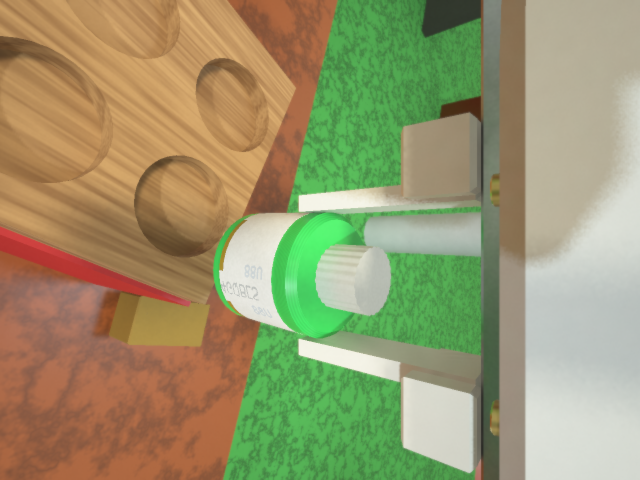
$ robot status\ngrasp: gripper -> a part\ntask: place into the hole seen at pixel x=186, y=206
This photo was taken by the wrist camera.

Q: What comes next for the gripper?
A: Tilt the part's tail end 2° away from the camera, pivoting on its leading end. Shift the part 20 mm up in the image and 10 mm towards the camera. Then push it straight in.

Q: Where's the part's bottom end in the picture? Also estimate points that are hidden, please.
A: (255, 264)

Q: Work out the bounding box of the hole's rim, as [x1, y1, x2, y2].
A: [134, 155, 228, 257]

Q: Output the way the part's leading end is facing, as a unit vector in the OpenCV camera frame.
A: [-0.76, -0.04, 0.65]

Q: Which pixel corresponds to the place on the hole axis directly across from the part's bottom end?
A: (231, 202)

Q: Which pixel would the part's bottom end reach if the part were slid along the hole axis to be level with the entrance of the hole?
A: (210, 261)
